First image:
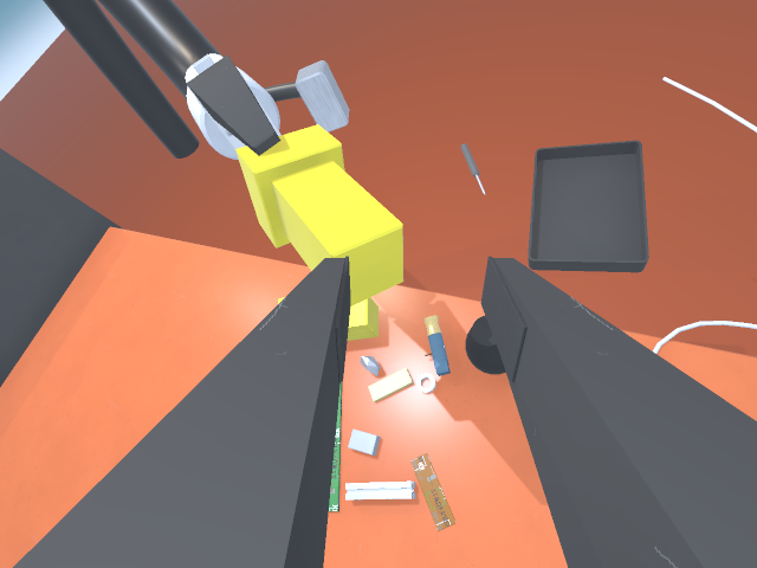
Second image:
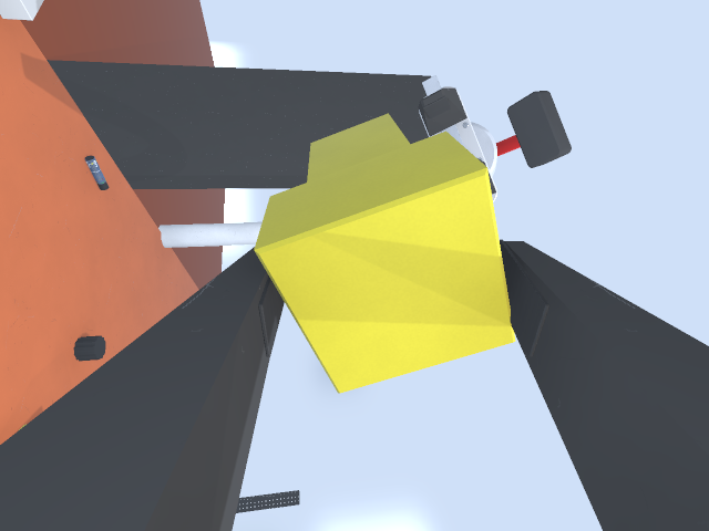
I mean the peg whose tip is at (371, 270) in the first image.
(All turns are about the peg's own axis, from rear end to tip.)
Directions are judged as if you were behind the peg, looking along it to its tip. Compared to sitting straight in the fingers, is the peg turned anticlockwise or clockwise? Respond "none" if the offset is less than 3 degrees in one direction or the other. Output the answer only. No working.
Anticlockwise
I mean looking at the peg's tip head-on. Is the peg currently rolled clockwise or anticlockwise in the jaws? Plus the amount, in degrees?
Clockwise, 19 degrees
